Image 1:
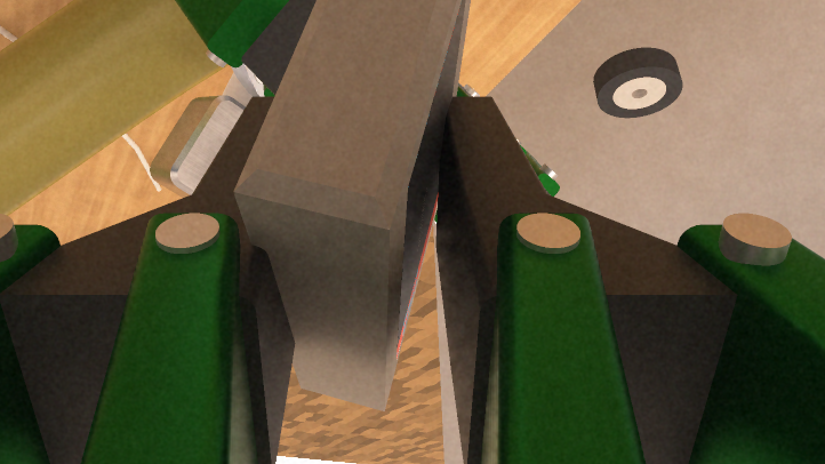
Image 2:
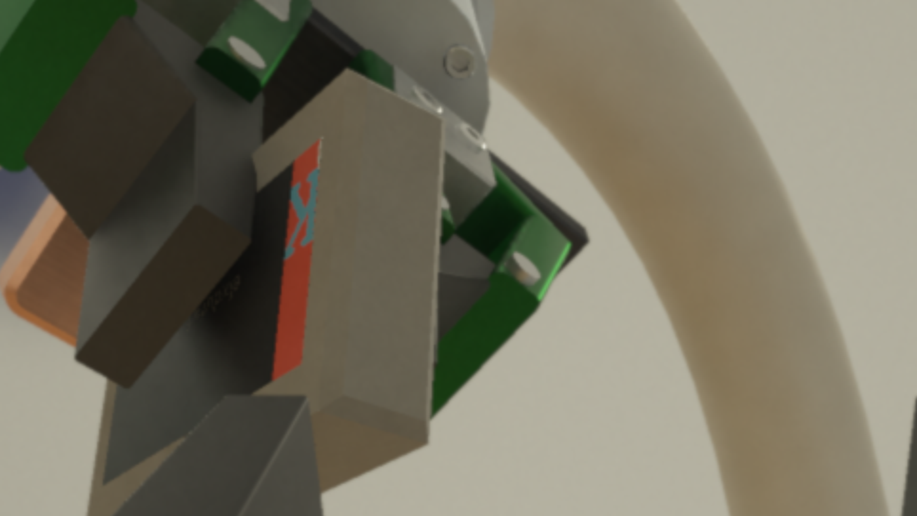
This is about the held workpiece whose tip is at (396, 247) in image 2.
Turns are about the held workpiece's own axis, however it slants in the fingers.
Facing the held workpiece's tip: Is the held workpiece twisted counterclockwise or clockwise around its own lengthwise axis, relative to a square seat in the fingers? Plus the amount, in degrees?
15.2° counterclockwise
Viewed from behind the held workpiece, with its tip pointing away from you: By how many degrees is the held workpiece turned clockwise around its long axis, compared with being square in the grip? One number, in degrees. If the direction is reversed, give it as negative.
15.2
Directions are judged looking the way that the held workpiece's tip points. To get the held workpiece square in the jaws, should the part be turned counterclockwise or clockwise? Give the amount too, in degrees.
15.2° counterclockwise
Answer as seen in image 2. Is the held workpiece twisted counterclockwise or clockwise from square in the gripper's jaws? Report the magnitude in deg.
15.2° counterclockwise
